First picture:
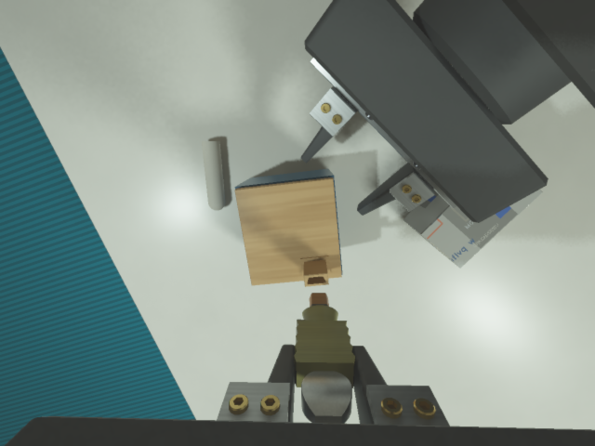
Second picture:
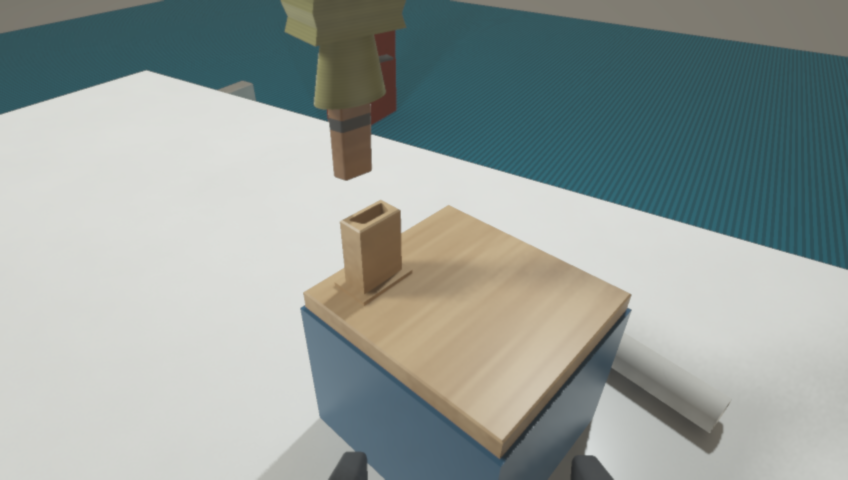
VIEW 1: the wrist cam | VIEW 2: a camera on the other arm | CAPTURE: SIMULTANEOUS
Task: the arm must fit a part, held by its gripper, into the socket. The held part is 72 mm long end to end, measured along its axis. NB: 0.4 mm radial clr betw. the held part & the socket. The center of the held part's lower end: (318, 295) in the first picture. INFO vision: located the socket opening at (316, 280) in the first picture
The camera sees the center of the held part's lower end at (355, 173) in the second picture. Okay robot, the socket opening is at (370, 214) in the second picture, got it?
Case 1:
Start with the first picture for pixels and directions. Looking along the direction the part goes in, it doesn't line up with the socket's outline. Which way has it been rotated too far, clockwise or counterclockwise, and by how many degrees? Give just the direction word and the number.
clockwise 6.4
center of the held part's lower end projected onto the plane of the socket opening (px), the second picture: (357, 209)
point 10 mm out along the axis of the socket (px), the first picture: (316, 289)
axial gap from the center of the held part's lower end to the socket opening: 9.8 mm
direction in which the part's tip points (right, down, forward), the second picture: [-0.03, 0.79, 0.61]
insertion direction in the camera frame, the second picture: [-0.02, 0.80, 0.59]

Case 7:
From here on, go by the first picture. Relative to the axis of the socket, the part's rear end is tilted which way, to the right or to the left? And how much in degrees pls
0.1° right
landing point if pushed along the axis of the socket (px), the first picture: (318, 286)
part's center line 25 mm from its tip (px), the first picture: (320, 323)

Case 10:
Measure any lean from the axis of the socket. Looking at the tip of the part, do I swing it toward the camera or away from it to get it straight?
Toward

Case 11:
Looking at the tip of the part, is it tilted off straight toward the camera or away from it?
Away

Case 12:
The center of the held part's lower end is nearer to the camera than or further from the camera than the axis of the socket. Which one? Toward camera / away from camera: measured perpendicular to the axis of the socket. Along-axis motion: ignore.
further
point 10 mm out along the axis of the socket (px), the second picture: (368, 177)
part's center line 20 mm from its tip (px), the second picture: (350, 88)

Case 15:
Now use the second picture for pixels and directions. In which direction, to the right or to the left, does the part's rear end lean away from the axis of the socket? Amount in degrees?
0.8° right

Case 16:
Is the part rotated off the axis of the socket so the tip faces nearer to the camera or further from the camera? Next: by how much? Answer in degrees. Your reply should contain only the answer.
1.3° further
